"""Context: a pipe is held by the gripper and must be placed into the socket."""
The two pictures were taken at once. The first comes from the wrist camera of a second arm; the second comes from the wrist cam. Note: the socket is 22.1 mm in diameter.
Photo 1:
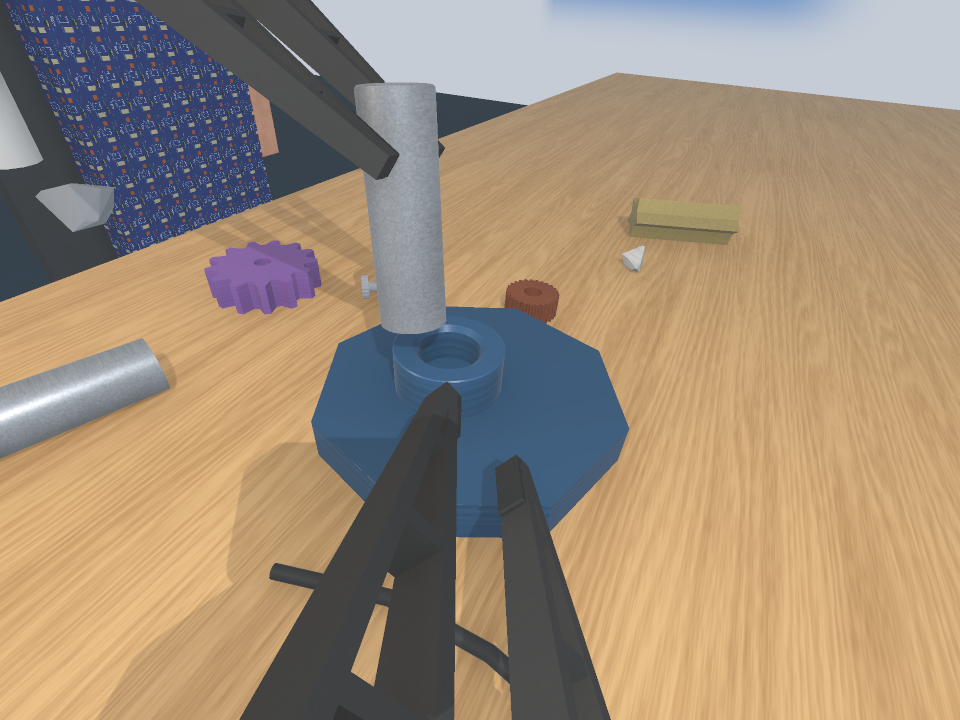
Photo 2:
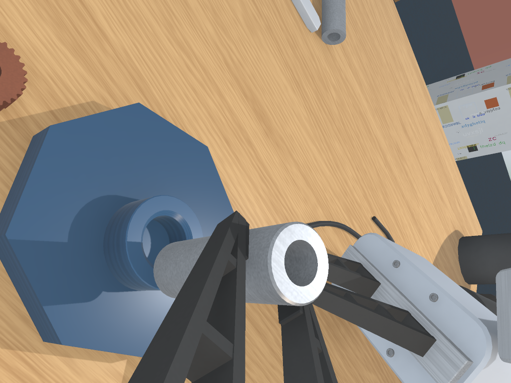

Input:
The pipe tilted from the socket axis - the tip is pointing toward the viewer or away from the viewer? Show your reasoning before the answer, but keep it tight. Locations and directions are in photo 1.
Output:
If it were straight, the pipe would be seen about 57° from end-on
It's seen about 68° from end-on
Its tail end leans 68 - 57 = 11° away from the viewer, so its tip points toward the viewer
Answer: Toward
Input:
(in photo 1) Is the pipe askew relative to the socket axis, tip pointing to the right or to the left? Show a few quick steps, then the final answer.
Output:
Tip at (413, 320)
50 mm back along its center line: (400, 156)
If it were straight, that would be at (409, 162)
The difference has a component of 10.1 px to the left
At about 3.69 px/mm, that's 10.1 / 3.69 = 2.7 mm
Its tail end leans asin(2.7 / 50) = 3° that way, so its tip points to the right
Answer: Right
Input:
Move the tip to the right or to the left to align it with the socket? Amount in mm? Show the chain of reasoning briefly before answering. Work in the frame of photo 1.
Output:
Tip at (413, 320), socket at (449, 345)
Gap along the axis ≈ 10.3 mm
Pushed straight in, it lands at (414, 345)
Its miss has a component of 34.8 px to the left
Scale that way ≈ 2.9 px/mm
Offset = 34.8 / 2.9 = 12.0 mm
Answer: Right, 12.0 mm
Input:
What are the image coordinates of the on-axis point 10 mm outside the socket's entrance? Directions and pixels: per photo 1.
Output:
(450, 321)
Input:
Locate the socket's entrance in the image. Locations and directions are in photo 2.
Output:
(168, 241)
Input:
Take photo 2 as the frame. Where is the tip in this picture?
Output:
(179, 269)
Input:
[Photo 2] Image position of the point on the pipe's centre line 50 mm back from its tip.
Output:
(260, 265)
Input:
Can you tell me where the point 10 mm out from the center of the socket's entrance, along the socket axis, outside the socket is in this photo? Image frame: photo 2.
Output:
(184, 239)
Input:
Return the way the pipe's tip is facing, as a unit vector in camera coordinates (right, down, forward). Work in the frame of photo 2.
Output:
[-0.61, 0.17, 0.77]
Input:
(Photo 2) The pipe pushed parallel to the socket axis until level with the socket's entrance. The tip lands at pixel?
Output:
(163, 270)
